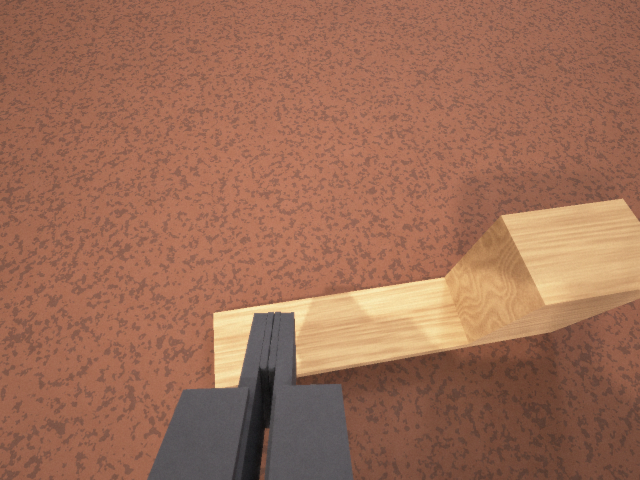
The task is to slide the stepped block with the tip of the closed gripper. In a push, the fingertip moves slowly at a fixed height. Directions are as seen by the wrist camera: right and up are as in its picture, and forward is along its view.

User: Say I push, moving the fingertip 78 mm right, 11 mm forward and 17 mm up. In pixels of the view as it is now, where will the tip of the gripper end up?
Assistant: (502, 282)

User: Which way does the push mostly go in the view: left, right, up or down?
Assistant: right

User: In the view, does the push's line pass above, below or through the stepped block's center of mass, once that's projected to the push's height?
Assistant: Through it

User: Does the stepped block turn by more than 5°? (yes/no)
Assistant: no
